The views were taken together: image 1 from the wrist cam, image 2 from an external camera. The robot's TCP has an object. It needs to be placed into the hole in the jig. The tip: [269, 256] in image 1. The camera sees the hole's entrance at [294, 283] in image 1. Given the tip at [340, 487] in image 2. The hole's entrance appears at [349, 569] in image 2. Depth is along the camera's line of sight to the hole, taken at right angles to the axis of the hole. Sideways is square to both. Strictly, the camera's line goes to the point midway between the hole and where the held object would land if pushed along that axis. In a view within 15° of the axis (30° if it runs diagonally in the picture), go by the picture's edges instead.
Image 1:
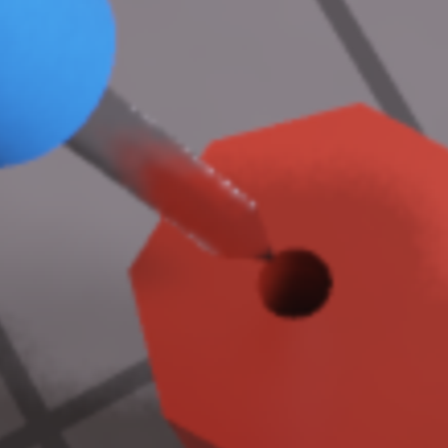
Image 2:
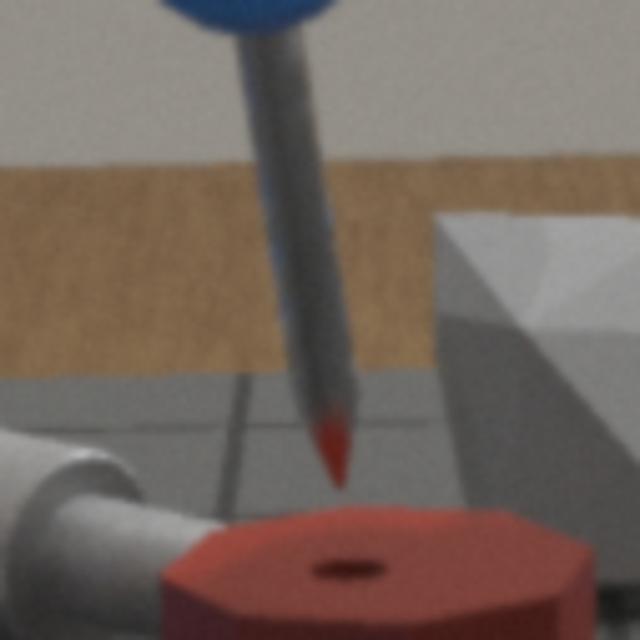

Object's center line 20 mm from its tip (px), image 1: [143, 159]
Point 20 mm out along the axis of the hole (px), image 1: [251, 183]
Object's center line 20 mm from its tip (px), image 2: [298, 220]
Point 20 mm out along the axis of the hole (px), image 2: [341, 281]
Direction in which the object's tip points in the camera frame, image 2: [0.13, 0.89, 0.43]
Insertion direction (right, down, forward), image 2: [0.02, 0.98, 0.21]
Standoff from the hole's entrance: 6.0 mm
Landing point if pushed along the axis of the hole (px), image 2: [342, 573]
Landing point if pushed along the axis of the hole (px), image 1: [282, 284]

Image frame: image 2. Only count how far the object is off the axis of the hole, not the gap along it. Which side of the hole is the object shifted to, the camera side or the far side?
The camera side, 0.8 mm.

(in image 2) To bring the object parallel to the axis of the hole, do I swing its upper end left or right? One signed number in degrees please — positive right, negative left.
6.6

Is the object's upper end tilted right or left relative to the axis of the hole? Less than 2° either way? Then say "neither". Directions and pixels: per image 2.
Left

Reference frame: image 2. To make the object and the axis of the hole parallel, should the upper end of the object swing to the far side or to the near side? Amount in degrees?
13.3° to the far side

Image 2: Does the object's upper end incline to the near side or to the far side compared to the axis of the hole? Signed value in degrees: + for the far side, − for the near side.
-13.3
